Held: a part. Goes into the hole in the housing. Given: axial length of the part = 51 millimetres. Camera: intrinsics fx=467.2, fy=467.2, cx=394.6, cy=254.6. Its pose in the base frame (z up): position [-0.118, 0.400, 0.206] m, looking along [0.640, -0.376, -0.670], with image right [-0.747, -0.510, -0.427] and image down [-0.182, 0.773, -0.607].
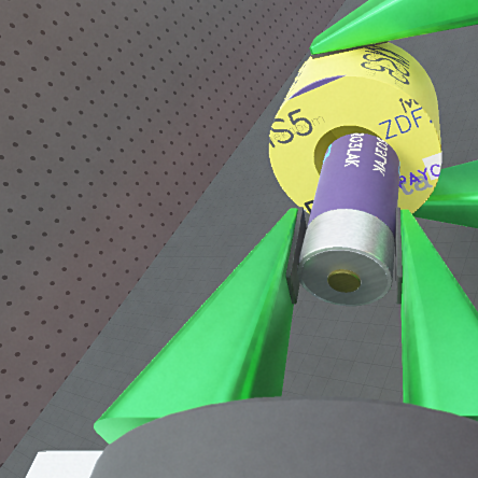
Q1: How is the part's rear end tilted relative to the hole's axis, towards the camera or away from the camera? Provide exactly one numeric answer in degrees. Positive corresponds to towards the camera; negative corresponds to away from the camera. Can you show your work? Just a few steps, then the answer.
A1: Tip at x=362, y=165
50 mm back along its center line: x=344, y=279
If it were straight, that would be at x=345, y=264
The difference has a component of 16.0 px away from the camera
At about 2.69 px/mm, that's 16.0 / 2.69 = 5.9 mm
Its rear end leans asin(5.9 / 50) = 7° that way, so its tip points towards the camera
Final answer: -7
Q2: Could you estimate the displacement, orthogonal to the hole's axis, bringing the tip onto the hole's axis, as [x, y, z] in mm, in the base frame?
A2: [2.5, 1.5, 1.8]
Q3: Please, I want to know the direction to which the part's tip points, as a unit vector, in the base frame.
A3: [0.52, -0.85, -0.01]
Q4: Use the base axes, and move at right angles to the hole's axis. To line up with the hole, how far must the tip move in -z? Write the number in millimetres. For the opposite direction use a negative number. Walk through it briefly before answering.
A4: Move right ≈ -3.4 mm, along [-0.69, -0.40, -0.60]
Move away from the camera ≈ 0.3 mm, along [0.44, 0.43, -0.79]
z: -3.4 × -0.6 + 0.3 × -0.79 = 1.8 mm
Final answer: -1.8
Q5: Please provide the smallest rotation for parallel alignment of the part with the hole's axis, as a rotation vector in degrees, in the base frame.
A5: [5, 3, 4]
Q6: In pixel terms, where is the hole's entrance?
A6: x=352, y=161
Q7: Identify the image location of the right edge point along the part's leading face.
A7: x=399, y=172
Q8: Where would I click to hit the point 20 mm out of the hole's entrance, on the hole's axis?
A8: x=346, y=194
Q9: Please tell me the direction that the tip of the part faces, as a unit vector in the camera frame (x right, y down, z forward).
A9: [0.05, -0.75, 0.67]
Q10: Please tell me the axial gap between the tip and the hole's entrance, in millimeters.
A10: 1.5 mm
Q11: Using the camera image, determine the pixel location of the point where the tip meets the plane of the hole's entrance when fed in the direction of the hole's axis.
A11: x=362, y=163
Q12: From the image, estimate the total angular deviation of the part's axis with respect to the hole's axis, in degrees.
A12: 7°
